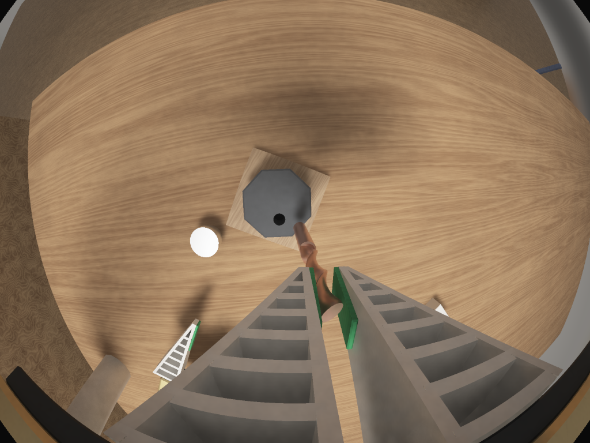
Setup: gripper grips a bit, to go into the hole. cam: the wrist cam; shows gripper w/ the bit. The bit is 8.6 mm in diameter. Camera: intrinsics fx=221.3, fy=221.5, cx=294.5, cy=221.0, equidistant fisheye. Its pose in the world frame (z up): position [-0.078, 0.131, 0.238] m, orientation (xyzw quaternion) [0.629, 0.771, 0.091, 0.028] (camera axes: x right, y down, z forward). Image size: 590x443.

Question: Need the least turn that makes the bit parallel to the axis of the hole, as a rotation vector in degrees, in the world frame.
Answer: [1, -3, 0]

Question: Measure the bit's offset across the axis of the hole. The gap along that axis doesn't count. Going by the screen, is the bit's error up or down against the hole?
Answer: The error is down on the screen.

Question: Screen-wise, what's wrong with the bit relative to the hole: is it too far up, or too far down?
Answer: It's too far down on the screen.

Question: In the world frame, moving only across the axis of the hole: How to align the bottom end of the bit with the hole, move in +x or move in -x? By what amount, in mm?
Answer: -x, 0.5 mm

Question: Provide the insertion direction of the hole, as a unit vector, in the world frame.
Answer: [0.00, 0.00, -1.00]

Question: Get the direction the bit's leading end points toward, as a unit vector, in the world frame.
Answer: [-0.06, -0.02, -1.00]
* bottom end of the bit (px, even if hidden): (299, 227)
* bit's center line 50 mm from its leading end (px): (310, 255)
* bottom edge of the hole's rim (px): (279, 225)
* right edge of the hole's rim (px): (285, 219)
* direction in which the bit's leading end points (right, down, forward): [-0.08, -0.24, 0.97]

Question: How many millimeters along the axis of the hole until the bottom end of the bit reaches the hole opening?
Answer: Hard to tell when looking along the axis: probably 3 to 21 mm. A look from the side would help.
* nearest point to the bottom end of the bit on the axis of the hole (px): (279, 223)
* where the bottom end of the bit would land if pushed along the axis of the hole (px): (297, 223)
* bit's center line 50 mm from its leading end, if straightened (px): (309, 249)
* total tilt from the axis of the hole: 4 degrees
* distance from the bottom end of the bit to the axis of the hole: 14.2 mm
